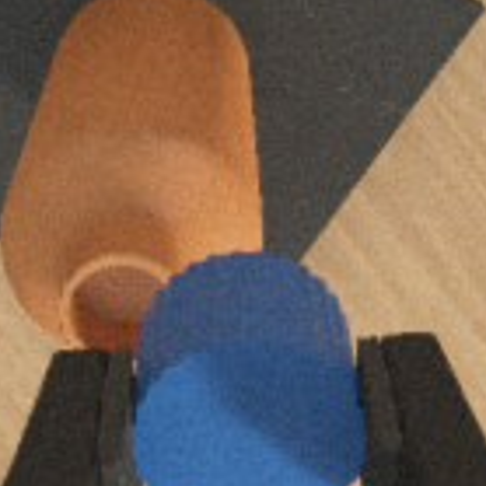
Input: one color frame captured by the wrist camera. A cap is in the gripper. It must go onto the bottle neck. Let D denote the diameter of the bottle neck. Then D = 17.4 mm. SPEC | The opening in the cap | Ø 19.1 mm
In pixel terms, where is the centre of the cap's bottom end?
[244, 345]
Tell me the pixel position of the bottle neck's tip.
[122, 314]
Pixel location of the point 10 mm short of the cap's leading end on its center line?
[246, 392]
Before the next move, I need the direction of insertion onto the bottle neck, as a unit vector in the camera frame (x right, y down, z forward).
[-0.02, -0.52, 0.85]
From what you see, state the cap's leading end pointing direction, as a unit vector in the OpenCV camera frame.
[-0.02, -0.52, 0.85]
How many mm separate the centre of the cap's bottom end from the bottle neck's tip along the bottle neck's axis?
31.9 mm
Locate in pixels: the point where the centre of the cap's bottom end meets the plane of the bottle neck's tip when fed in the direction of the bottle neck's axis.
[238, 225]
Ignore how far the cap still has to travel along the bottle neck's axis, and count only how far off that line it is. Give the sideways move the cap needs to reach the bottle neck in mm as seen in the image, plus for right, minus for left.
-14.6 mm
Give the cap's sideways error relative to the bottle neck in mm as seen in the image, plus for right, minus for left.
+14.6 mm
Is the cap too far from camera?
No
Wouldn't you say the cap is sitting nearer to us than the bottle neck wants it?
Yes
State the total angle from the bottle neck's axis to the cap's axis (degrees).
0
